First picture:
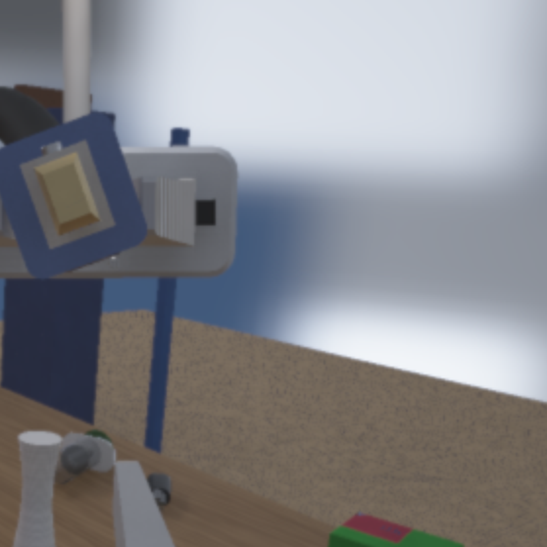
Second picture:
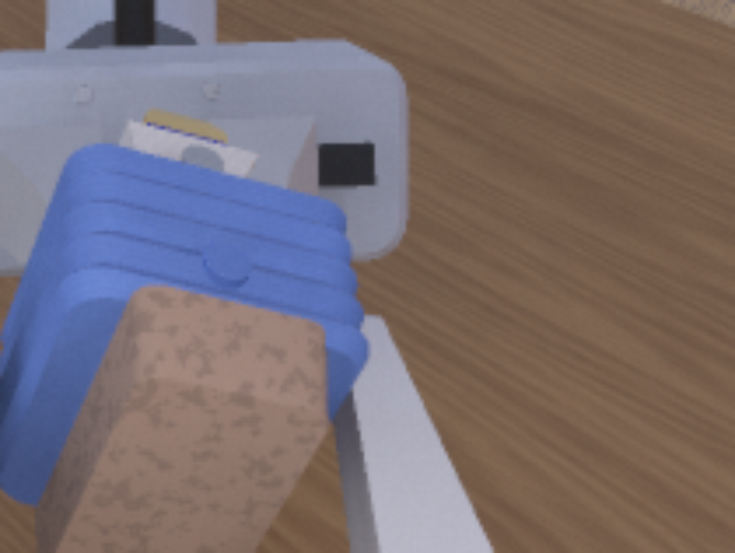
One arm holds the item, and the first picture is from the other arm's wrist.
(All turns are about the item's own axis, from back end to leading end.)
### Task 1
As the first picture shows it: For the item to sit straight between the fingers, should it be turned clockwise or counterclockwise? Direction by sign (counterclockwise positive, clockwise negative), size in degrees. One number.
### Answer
-20
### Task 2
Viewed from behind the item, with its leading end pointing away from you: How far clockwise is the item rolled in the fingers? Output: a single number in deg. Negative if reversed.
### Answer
20
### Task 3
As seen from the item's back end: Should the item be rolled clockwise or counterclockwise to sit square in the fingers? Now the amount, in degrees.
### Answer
Counterclockwise, 20 degrees
